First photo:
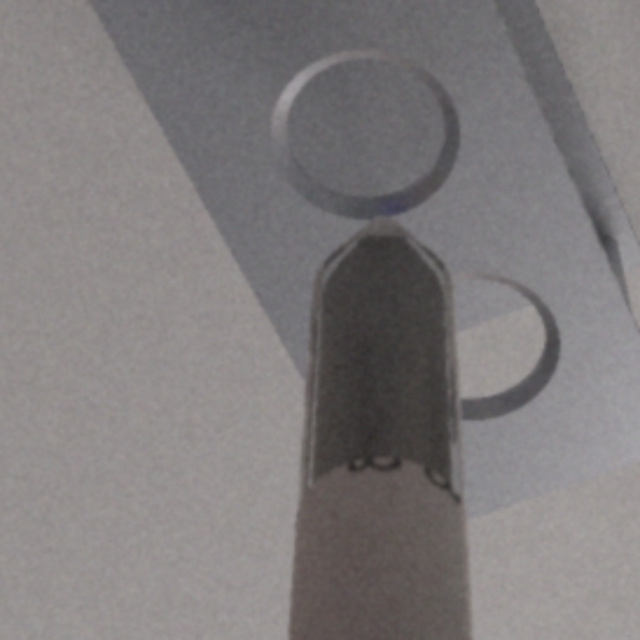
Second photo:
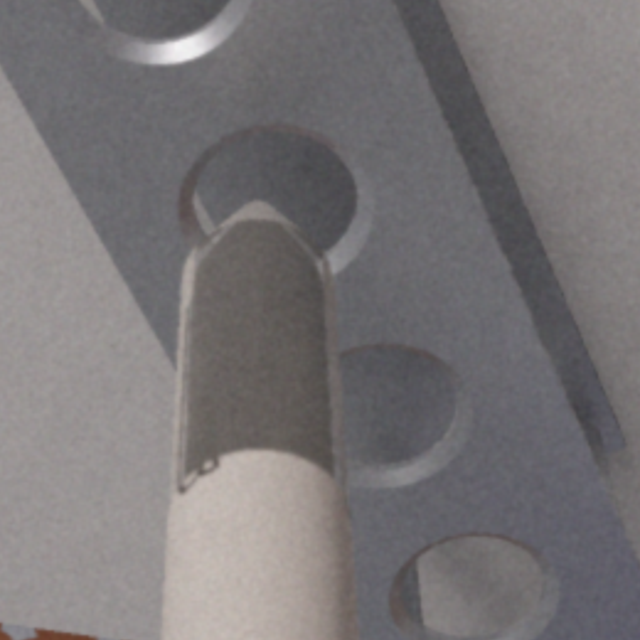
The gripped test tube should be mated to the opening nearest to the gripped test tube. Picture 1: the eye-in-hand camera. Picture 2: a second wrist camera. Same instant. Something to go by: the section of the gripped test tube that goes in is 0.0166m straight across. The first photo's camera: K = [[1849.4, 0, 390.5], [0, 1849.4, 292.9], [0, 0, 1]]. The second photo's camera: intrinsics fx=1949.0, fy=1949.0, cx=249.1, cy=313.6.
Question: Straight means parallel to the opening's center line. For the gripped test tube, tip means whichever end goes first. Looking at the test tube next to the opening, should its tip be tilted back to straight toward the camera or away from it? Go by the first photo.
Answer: Its tip should be tilted back away from the camera.

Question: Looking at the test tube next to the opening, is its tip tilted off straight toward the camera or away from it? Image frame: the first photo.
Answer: Its tip is tilted off toward the camera.

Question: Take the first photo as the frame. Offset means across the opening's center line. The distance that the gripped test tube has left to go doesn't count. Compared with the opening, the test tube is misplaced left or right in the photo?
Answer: Right

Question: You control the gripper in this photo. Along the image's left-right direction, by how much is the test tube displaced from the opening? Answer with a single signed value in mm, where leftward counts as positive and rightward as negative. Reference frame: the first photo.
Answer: -2.5 mm

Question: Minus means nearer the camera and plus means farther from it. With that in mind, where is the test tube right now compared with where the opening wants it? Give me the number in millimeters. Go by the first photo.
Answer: +6.6 mm

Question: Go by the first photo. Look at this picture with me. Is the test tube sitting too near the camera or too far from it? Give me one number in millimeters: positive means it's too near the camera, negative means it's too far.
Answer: -6.6 mm
